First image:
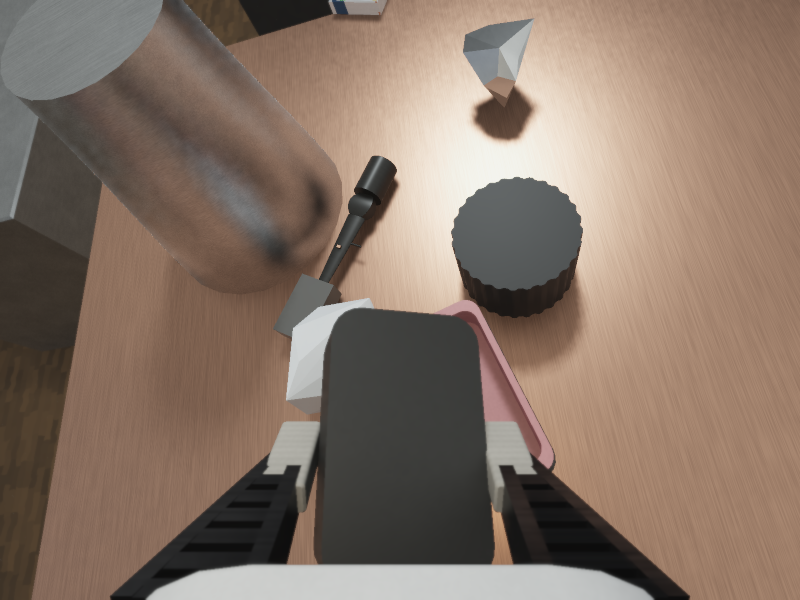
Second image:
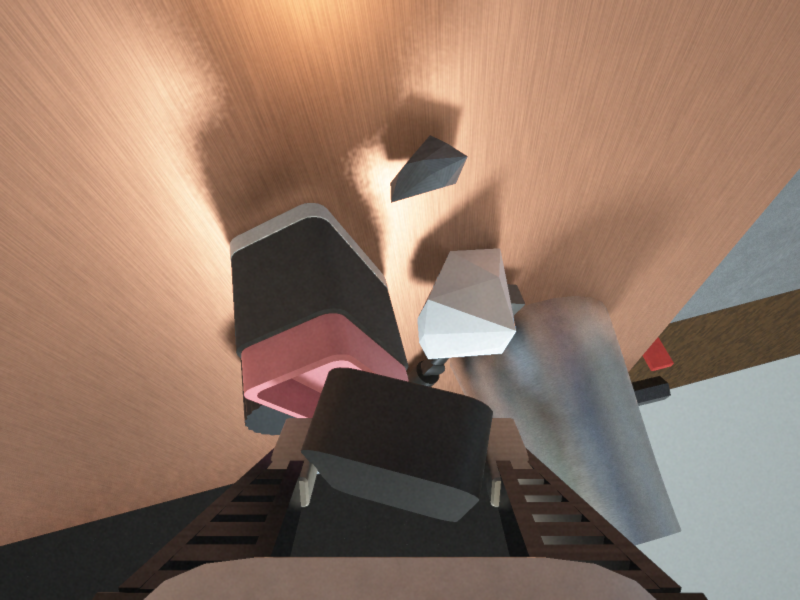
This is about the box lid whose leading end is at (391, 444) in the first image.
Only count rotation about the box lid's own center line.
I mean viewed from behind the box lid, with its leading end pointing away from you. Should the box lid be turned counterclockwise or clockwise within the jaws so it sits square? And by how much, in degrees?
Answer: Clockwise, 1 degree
